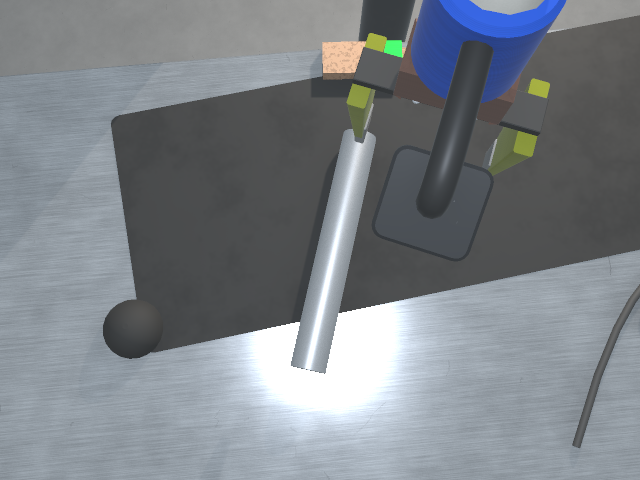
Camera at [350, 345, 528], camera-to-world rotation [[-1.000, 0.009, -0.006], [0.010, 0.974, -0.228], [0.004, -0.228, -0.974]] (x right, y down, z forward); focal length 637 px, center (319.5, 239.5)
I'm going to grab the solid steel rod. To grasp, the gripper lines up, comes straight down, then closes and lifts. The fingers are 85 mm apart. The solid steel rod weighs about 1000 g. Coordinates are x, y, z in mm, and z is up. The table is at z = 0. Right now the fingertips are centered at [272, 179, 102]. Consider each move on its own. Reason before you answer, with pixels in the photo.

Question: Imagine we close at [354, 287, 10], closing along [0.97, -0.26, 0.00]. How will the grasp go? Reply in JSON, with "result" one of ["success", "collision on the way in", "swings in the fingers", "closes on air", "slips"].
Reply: Open fingertips: [260, 302] and [362, 328]
Their height above the table: 10 mm
Way in: clear.
The fingers overlap it by 18 mm from their tips.
Width at the pads: 28 mm
Once gripped, the pads press on it head-on.
Weight: about 1000 g
Center of mass: [334, 248], 58 mm horizontally from the middle of where it's gripped
That's more twist than the pads can resist.
Answer: {"result": "swings in the fingers"}

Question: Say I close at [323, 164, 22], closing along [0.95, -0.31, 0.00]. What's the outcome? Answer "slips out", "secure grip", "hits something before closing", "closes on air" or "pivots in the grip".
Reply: Open fingertips: [299, 152] and [396, 180]
Their height above the table: 22 mm
Way in: clear.
The fingers overlap it by 7 mm from their tips.
They meet a corner or a slope.
That's too steep for friction to hold.
Answer: slips out
